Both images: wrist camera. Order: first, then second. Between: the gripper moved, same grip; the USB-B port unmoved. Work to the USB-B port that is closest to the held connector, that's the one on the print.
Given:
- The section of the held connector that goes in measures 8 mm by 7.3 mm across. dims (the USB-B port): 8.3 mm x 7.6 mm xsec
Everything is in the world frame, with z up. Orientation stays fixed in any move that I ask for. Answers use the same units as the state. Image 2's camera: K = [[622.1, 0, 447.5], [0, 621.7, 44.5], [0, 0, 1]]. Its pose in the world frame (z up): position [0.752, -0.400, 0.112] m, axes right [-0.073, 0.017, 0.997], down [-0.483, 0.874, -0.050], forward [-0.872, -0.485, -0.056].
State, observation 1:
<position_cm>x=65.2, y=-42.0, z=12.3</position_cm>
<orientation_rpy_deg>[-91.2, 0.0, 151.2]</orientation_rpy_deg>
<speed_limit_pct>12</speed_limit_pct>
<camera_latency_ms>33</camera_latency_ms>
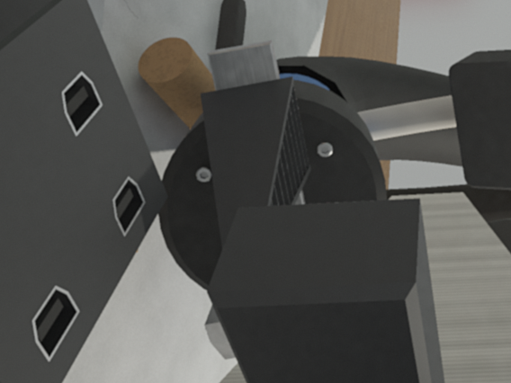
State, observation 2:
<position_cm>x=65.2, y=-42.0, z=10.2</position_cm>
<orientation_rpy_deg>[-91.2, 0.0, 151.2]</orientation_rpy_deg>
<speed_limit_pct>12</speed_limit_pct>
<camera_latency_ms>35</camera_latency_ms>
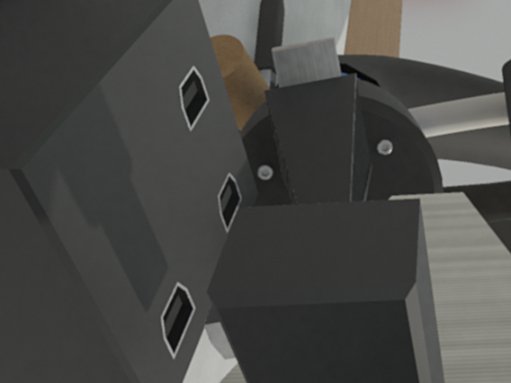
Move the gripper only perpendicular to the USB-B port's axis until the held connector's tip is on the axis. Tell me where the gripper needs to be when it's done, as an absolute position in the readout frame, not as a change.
x=65.1, y=-42.1, z=10.2
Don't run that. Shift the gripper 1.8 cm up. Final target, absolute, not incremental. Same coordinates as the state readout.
x=65.2, y=-42.0, z=12.0
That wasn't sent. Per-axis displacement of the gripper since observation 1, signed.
x=0.0, y=0.0, z=-2.1
